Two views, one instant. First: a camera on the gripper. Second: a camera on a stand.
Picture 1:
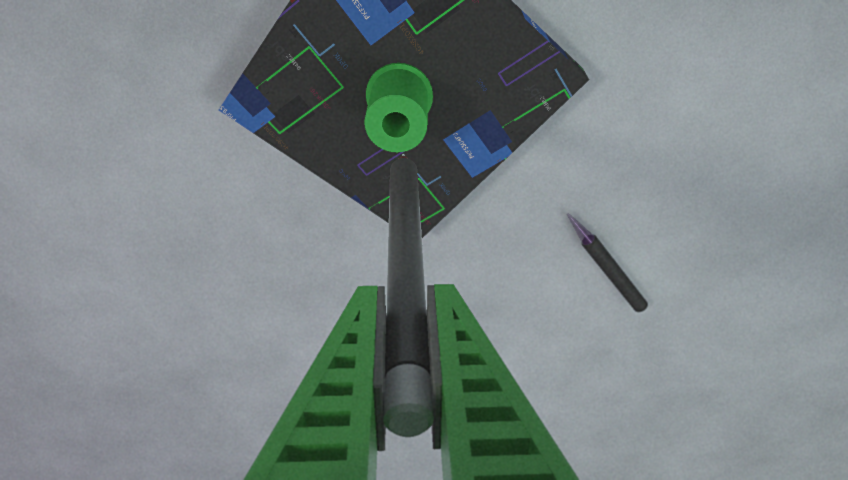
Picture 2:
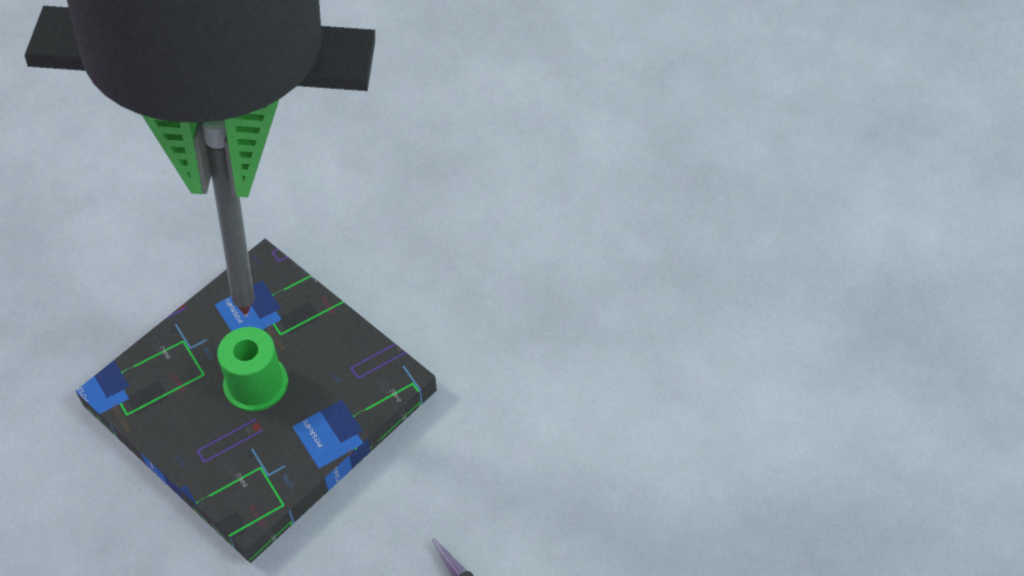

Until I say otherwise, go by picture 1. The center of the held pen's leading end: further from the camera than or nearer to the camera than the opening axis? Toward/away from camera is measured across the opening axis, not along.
Nearer
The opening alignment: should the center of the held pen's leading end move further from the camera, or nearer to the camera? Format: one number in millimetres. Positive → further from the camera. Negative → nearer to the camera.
1.5
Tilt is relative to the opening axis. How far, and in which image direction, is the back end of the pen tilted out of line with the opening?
3° to the right
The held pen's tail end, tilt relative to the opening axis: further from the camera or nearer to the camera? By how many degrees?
Nearer, 5°
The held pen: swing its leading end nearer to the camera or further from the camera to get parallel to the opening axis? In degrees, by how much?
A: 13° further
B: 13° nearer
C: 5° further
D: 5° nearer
D
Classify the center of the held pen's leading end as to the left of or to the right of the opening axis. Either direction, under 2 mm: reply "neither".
Right
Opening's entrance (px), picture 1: x=395, y=124
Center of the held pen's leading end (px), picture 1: x=403, y=155
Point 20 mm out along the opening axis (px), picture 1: x=392, y=150
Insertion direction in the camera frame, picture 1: [0.02, -0.61, 0.79]
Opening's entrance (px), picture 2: x=245, y=350
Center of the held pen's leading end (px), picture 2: x=246, y=316
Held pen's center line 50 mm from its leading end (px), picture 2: x=233, y=236
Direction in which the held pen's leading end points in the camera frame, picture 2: [-0.05, 0.61, 0.79]
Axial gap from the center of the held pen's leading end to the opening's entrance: 25.3 mm
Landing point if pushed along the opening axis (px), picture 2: x=255, y=348
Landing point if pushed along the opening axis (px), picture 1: x=406, y=122
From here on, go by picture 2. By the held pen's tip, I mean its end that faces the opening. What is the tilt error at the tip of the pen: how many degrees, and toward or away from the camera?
3° toward the camera
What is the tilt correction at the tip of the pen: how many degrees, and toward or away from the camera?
3° away from the camera
